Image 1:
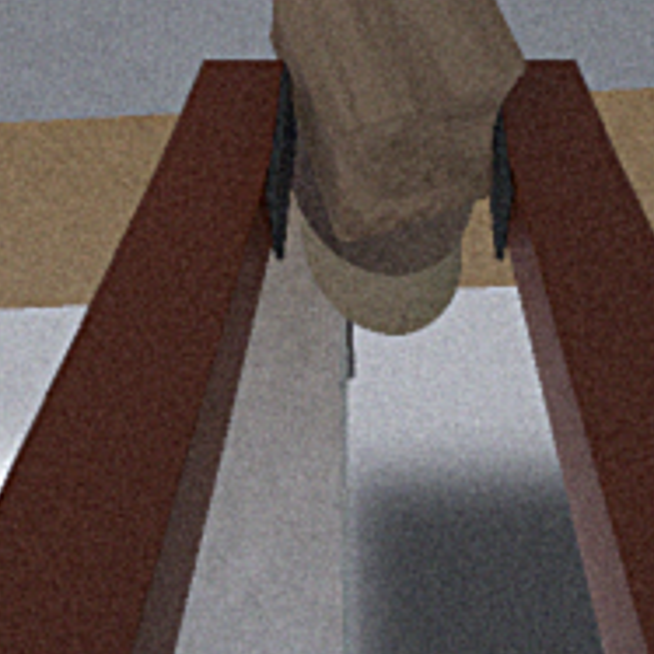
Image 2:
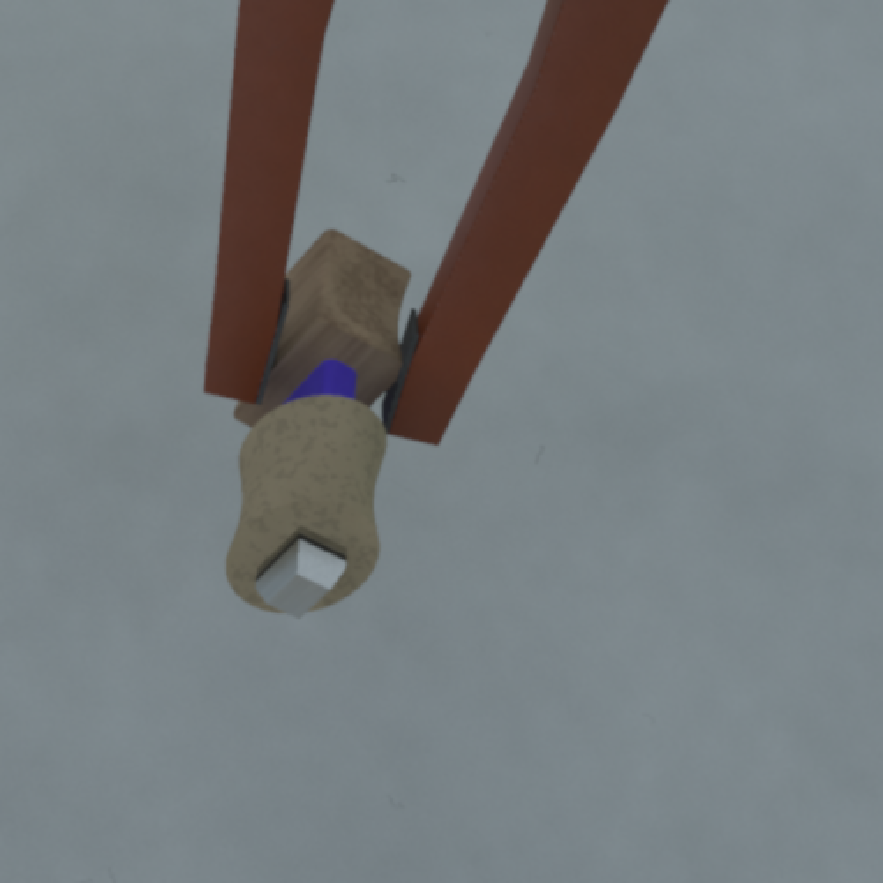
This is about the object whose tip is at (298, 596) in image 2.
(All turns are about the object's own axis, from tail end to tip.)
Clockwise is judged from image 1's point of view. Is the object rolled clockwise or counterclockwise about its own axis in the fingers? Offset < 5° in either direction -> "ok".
counterclockwise
